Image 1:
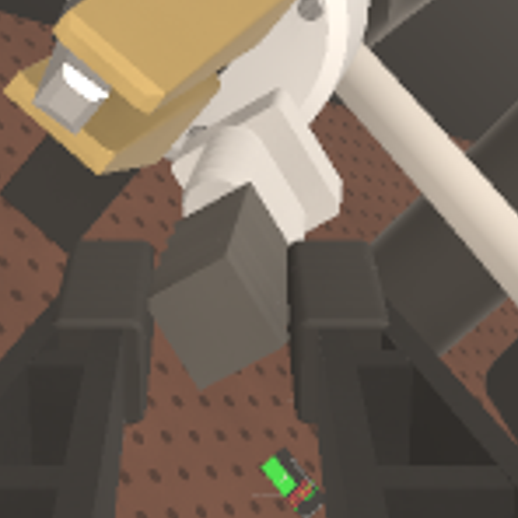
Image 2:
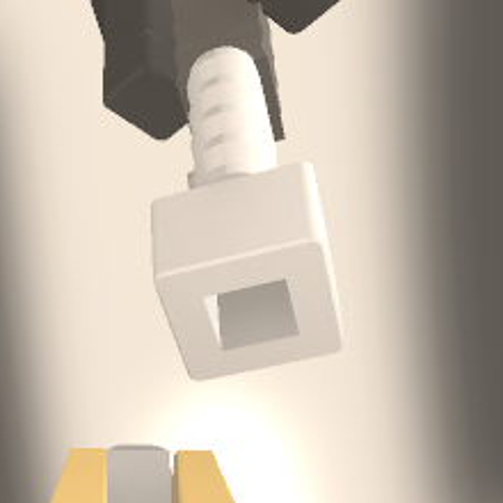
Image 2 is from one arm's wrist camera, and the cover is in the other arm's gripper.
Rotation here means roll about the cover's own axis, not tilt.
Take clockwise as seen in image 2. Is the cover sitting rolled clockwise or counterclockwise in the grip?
Clockwise
